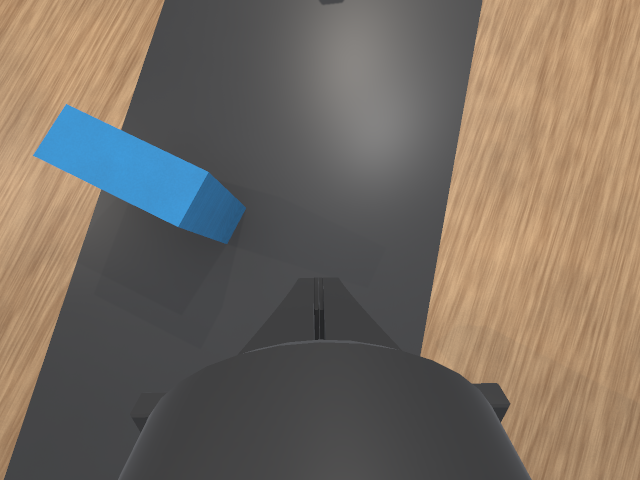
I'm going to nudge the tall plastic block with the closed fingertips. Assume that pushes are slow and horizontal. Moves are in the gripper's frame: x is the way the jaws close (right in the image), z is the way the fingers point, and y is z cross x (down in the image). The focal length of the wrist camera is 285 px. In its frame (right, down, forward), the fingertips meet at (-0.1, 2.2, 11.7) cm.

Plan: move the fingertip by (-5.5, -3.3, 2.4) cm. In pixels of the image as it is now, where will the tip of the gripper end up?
(187, 199)

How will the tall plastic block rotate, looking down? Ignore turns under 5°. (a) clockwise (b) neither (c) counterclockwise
b

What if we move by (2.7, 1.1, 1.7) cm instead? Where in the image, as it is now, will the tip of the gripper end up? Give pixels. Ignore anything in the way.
(375, 286)

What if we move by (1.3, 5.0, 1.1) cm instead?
(345, 352)
